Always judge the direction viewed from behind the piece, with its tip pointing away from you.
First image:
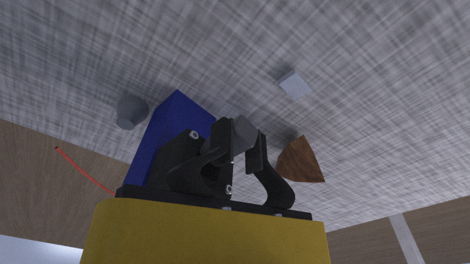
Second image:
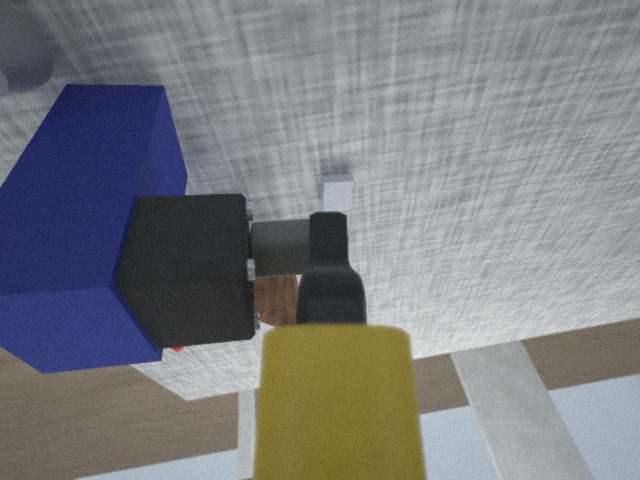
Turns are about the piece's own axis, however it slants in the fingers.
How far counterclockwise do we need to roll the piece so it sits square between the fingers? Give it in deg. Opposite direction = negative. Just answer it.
27
